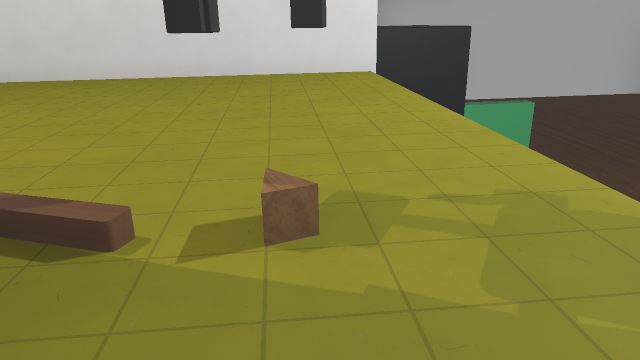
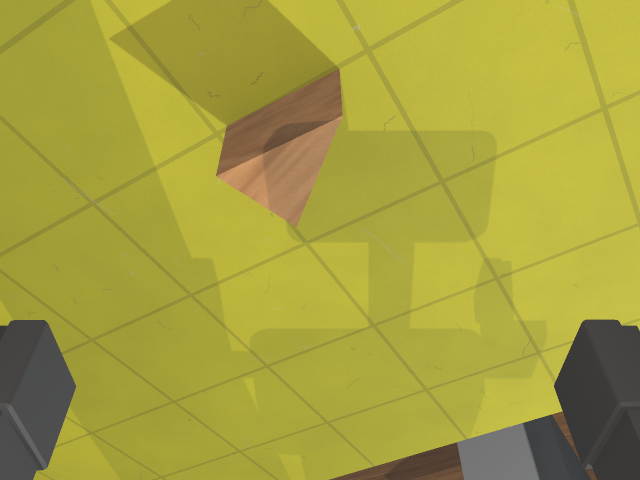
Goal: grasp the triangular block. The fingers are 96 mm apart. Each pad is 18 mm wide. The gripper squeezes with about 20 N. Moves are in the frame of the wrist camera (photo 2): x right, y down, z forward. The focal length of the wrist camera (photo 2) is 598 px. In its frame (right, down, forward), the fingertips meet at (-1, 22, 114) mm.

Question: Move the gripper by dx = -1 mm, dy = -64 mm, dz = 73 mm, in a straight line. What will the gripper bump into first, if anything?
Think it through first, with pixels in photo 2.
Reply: Path of the gripper's tip: (315, 354) to (315, 104)
Height above the table: 106 mm to 8 mm
Nothing is in the way.
Answer: Nothing
